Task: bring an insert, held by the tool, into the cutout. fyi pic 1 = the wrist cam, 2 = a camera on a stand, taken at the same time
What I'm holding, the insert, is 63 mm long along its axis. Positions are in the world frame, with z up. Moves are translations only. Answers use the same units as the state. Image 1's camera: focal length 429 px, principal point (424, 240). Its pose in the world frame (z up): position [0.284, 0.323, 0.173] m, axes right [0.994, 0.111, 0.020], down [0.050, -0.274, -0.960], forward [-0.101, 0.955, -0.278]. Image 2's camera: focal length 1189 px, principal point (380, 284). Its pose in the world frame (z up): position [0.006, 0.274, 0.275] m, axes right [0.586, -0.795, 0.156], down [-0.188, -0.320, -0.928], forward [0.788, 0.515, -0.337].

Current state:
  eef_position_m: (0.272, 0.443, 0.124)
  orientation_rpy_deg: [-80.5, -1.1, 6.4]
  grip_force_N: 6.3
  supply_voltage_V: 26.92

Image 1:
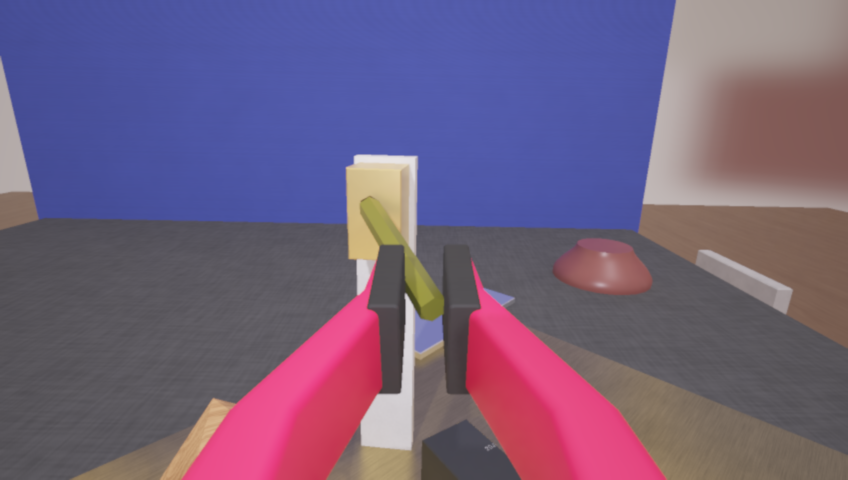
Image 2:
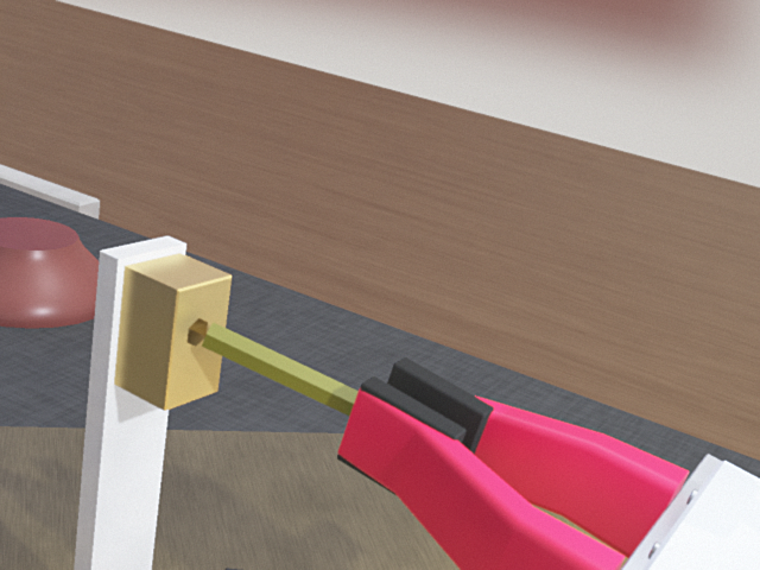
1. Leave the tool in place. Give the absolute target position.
(0.272, 0.443, 0.124)
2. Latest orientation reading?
[-80.5, -1.1, 6.4]
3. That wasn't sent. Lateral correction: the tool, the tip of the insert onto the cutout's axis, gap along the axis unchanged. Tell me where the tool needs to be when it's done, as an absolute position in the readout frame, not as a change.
(0.272, 0.443, 0.123)
